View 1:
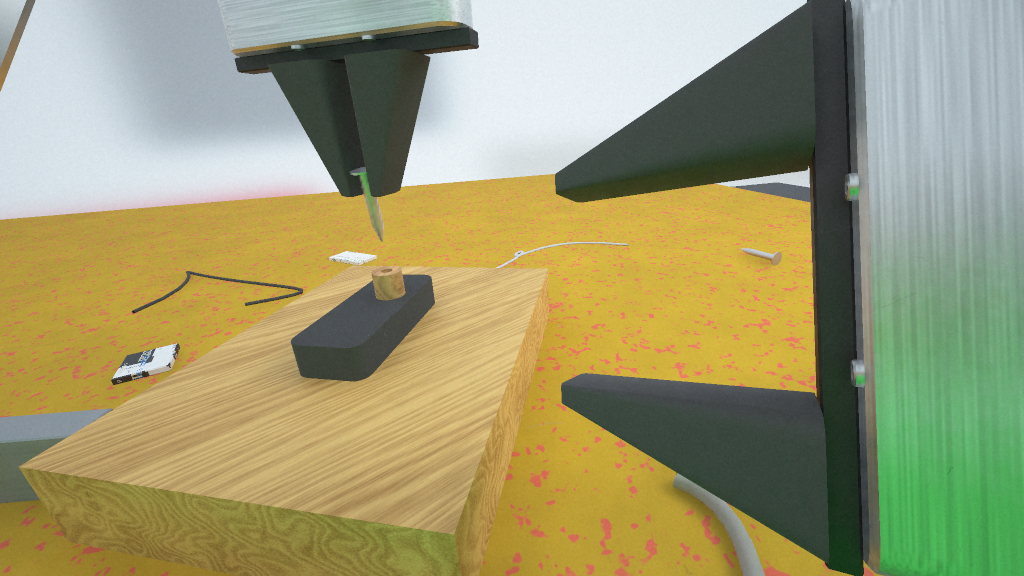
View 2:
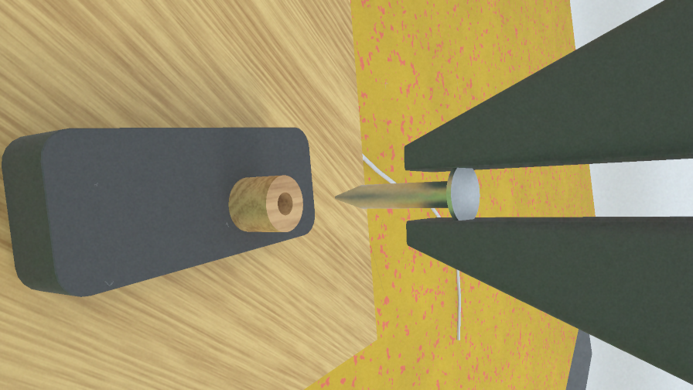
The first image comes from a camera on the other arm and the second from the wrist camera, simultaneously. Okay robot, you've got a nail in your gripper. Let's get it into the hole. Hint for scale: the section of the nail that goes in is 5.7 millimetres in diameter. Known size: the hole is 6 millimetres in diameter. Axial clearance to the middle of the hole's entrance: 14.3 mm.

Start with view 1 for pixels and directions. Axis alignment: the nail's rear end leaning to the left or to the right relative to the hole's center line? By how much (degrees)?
Left, 4°
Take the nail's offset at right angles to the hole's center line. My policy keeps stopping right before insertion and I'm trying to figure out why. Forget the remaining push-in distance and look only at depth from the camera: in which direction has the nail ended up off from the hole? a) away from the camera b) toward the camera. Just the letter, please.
a
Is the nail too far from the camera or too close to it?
Too far from the camera, by 2.6 mm.
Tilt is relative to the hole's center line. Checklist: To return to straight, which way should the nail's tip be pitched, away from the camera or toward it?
The tip should be pitched 6° toward the camera.
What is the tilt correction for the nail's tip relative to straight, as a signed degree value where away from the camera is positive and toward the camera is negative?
-6°
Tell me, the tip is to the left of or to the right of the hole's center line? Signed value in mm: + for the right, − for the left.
0.4
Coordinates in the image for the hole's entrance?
[386, 270]
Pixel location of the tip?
[382, 241]
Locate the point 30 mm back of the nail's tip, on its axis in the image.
[366, 181]
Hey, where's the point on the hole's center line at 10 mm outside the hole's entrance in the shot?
[383, 251]
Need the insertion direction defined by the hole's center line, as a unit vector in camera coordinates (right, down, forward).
[0.05, 0.92, 0.38]
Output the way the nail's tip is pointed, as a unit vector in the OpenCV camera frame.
[0.09, 0.87, 0.48]
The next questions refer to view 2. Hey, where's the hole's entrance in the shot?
[285, 203]
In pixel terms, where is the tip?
[335, 197]
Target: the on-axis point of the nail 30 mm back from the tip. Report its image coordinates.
[442, 194]
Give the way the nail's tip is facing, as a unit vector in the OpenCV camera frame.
[-0.76, 0.02, 0.65]
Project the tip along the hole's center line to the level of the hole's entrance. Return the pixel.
[291, 198]
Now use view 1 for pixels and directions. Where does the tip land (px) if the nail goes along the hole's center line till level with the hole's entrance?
[387, 269]
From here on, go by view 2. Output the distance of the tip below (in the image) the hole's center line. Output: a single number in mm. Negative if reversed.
-1.2
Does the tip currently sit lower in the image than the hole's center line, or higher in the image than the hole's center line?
Higher
